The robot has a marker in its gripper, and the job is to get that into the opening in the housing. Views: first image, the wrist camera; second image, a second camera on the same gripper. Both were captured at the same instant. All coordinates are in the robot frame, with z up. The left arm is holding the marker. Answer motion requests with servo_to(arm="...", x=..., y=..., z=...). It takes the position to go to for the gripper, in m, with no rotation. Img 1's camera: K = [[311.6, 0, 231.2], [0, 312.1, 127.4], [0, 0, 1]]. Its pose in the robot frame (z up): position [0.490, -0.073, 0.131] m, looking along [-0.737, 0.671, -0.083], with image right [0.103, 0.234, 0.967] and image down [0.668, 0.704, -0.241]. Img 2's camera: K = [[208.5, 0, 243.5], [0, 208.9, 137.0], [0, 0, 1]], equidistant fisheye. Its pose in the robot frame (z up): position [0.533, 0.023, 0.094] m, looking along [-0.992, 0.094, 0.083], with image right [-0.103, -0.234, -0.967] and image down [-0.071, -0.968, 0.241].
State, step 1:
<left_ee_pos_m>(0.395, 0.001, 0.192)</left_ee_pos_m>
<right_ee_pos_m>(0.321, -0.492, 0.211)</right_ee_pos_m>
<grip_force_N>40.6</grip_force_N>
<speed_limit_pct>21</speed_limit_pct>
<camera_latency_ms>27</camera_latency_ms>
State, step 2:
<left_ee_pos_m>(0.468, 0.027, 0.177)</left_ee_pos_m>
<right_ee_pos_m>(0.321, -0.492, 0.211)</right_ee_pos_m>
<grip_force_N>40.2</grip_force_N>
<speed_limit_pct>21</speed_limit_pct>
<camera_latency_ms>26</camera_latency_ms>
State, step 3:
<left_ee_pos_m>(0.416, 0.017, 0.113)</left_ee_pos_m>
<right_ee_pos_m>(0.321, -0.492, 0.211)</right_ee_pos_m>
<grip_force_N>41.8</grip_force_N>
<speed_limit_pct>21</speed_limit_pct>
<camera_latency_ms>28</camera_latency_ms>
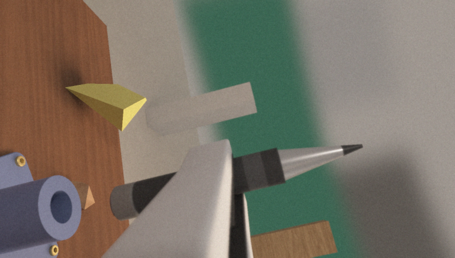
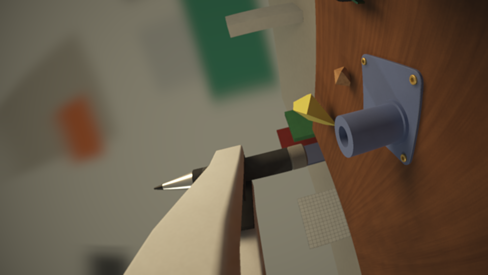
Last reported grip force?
41.8 N
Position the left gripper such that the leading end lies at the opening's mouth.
servo_to(arm="left", x=0.408, y=0.021, z=0.085)
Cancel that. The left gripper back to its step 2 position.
servo_to(arm="left", x=0.468, y=0.027, z=0.177)
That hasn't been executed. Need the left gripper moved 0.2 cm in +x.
servo_to(arm="left", x=0.418, y=0.017, z=0.113)
